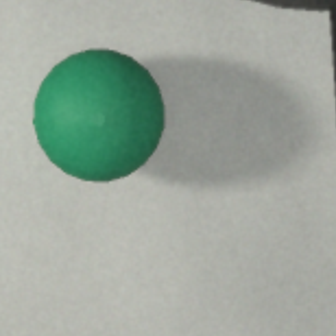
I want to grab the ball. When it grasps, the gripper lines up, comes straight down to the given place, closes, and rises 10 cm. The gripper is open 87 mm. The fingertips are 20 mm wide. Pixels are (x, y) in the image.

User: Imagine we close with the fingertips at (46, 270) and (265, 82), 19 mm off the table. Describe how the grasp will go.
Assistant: A finger catches its edge, and pushes it aside.
